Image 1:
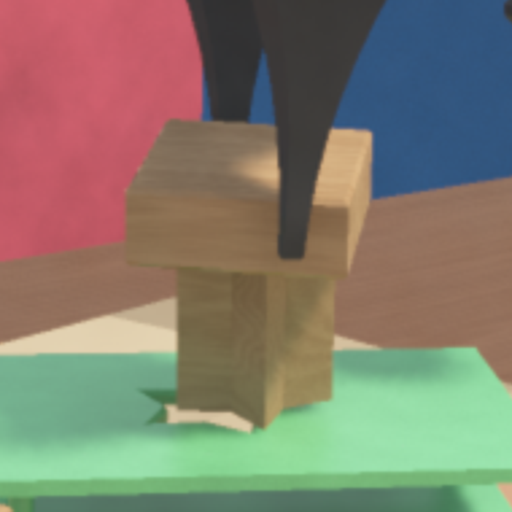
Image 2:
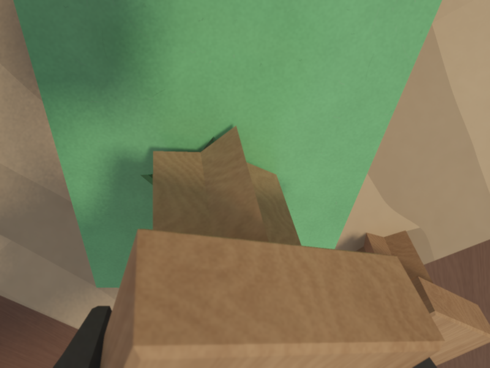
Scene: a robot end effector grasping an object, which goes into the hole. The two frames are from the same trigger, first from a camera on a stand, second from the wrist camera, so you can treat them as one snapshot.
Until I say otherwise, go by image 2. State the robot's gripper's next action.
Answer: Tilt the object's rear end 7° to the left and 2° nearer to the camera, pivoting on its leading end. Roll it 16° anticlockwise, as seen from its rear end. Shift the object 0.5 mm to the left and 7.8 mm further from the camera. Then slide it straight in.
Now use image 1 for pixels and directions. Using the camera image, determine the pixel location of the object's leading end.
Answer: (250, 394)
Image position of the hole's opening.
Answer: (214, 404)
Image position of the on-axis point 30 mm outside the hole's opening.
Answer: (218, 270)
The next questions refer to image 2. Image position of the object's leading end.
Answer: (212, 178)
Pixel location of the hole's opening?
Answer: (210, 194)
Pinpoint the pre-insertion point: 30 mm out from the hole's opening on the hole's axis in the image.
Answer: (208, 287)
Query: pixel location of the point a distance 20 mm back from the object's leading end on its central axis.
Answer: (222, 239)
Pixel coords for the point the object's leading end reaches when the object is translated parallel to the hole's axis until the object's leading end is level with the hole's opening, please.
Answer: (212, 173)
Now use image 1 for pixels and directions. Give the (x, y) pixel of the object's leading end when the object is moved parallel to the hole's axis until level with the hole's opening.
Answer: (250, 404)
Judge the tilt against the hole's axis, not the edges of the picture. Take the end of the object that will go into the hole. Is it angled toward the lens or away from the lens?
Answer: Away from the lens
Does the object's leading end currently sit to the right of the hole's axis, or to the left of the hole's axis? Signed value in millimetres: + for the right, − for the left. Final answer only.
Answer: +7.8
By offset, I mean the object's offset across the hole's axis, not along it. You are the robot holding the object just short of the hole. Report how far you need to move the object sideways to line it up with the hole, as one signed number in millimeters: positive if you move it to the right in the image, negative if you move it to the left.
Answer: -7.8 mm
